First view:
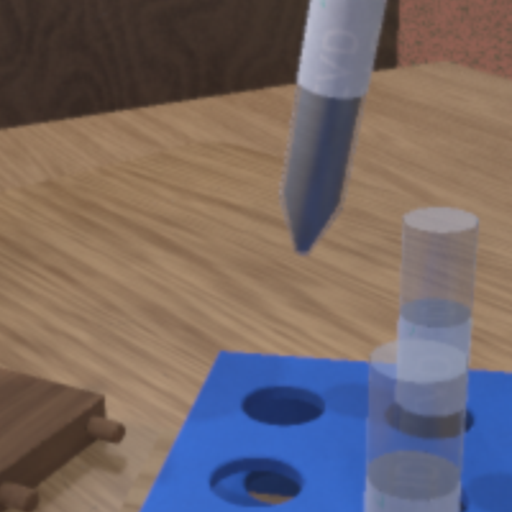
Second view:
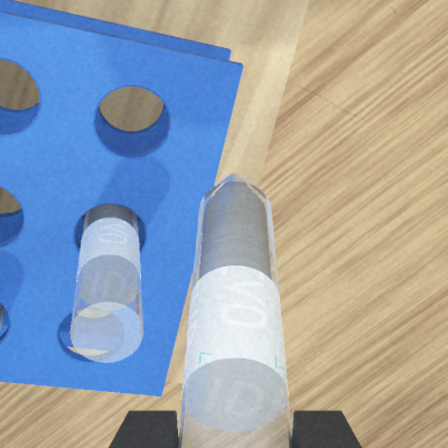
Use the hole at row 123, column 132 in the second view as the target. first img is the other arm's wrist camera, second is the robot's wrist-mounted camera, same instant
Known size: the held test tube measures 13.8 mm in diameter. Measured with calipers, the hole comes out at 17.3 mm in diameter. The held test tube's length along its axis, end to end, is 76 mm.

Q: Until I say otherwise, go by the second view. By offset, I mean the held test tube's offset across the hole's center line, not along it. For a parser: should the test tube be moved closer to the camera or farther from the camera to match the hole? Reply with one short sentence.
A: It should be moved closer to the camera.

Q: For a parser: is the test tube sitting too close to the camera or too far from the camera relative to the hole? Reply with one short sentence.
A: It is too far from the camera.

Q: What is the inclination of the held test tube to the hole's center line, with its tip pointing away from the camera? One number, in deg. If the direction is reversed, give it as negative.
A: -6

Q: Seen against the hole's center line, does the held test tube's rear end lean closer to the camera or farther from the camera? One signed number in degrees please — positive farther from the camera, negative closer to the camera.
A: 6

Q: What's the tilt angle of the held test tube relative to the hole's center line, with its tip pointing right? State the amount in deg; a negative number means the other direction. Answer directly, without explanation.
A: 10

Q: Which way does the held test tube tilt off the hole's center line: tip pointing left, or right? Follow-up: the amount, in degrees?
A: 10° right
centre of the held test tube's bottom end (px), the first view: (301,251)
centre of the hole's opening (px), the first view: (283,404)
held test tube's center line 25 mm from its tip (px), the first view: (321,145)
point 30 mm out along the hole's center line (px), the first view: (283,270)
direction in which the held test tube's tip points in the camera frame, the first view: [-0.10, 0.82, 0.56]
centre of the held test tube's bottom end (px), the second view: (235,180)
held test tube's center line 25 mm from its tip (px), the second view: (235,251)
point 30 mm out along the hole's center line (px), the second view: (134,167)
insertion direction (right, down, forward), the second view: [-0.16, -0.39, 0.91]
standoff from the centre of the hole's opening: 25.9 mm
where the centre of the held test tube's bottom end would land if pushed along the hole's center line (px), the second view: (218,141)
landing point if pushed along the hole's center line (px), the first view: (301,360)
